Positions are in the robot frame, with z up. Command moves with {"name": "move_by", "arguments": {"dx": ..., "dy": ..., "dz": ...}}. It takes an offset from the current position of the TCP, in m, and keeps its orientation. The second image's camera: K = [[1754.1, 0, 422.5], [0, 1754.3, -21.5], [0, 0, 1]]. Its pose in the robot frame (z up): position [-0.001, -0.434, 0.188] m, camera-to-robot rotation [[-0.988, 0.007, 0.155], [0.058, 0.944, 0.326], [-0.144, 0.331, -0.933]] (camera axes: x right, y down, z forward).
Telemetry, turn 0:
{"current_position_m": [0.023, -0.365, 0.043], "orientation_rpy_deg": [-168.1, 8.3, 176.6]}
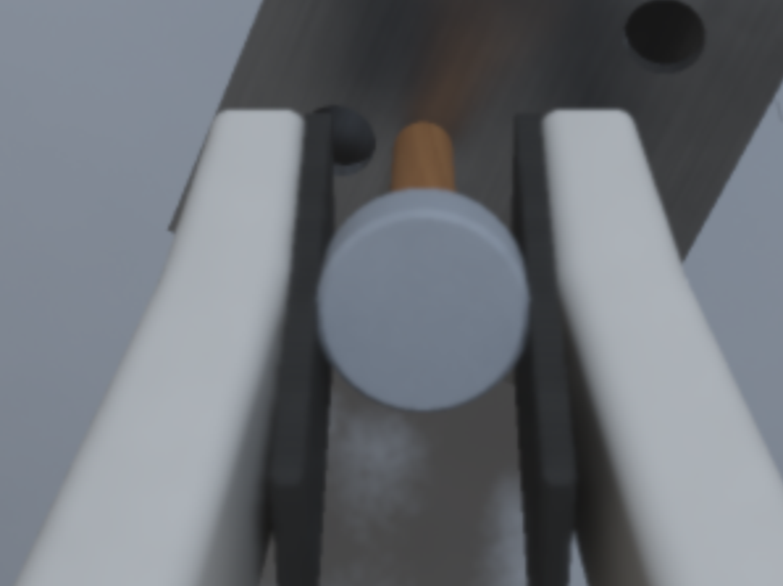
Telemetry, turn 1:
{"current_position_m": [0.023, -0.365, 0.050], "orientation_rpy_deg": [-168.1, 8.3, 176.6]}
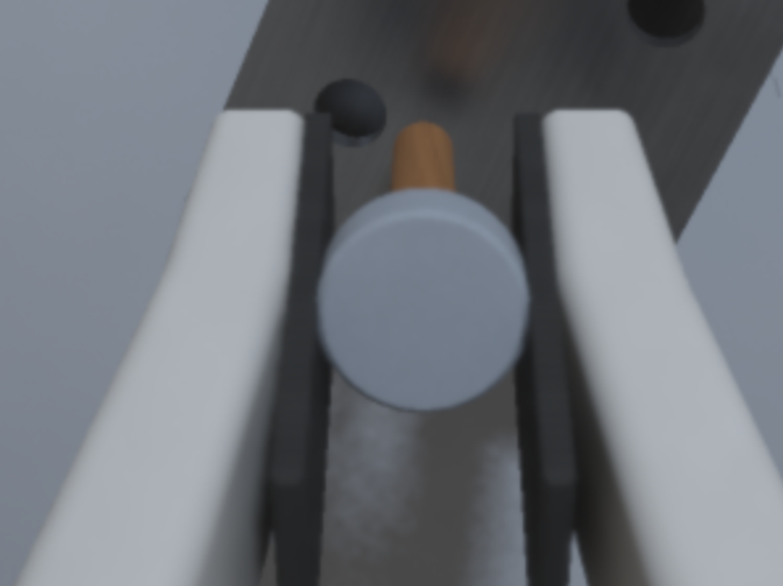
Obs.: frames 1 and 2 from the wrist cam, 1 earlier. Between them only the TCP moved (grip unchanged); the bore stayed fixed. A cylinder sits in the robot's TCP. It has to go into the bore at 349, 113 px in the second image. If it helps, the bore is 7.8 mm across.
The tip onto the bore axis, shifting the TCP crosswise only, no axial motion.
{"name": "move_by", "arguments": {"dx": 0.009, "dy": -0.001, "dz": 0.000}}

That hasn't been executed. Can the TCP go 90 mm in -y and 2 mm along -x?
{"name": "move_by", "arguments": {"dx": -0.002, "dy": -0.090, "dz": 0.000}}
